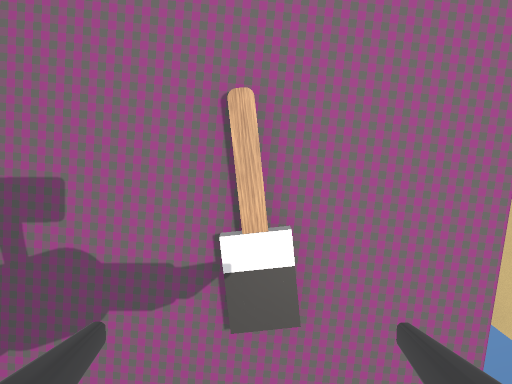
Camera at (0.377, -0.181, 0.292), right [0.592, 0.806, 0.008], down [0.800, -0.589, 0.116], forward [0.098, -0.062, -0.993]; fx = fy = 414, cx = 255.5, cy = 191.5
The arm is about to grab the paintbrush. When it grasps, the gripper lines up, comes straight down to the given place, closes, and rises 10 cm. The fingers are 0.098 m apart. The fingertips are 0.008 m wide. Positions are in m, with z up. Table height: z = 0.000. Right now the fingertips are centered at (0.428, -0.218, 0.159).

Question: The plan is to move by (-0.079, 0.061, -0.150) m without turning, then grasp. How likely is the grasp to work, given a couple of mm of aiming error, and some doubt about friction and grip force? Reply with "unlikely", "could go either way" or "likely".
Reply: unlikely

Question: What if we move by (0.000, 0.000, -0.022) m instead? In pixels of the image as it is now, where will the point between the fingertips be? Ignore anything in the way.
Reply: (251, 307)

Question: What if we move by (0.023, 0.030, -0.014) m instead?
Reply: (353, 317)

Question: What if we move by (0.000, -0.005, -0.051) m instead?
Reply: (244, 289)

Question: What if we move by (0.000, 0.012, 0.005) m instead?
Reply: (281, 319)

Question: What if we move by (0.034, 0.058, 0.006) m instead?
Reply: (459, 320)

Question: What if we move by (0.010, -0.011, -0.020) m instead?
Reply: (243, 344)
